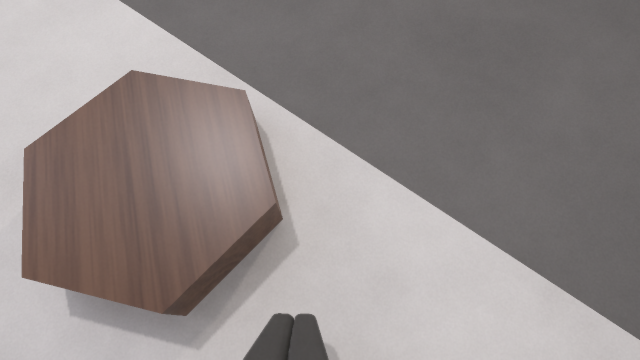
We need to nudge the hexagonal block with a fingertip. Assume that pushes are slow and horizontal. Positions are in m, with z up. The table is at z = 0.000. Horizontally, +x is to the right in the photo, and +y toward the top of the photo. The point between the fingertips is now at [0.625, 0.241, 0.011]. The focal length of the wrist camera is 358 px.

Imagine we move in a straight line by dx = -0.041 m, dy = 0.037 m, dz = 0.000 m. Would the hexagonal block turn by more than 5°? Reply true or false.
false
